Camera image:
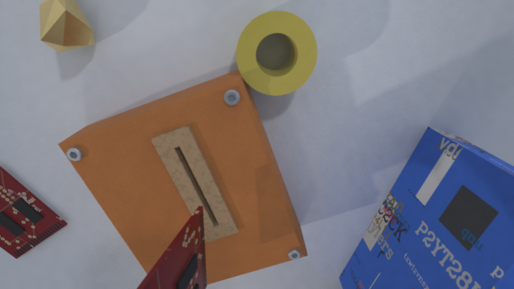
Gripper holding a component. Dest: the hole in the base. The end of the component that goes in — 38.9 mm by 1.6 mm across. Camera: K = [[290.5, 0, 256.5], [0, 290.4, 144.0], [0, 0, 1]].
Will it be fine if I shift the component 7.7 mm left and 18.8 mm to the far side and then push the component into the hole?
No. That move goes the wrong way. Swing the component's tail end 14 deg right, pivoting on its leading end. Twist it 21 deg counterclockwise, as seen from its tail end. Shift the component 7.7 mm left and 18.8 mm to the near side. Then guide it straight in.
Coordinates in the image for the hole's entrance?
(197,189)
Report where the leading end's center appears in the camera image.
(203,247)
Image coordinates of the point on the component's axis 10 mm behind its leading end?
(193,265)
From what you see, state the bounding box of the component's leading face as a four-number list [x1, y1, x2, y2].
[199, 205, 207, 285]
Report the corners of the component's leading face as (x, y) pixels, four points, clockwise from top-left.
(199,205), (203,206), (207,285), (203,284)
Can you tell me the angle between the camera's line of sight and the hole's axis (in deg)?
33 deg
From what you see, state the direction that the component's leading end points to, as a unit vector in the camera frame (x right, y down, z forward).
[0.21, -0.33, 0.92]
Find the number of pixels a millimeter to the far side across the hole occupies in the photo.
2.1
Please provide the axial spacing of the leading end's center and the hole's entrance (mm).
11.3 mm
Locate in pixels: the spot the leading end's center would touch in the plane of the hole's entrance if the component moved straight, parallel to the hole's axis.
(207,229)
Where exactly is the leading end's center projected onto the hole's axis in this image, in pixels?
(193,205)
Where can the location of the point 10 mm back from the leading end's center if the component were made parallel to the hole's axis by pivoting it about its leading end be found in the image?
(199,267)
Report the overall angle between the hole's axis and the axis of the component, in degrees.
14 deg
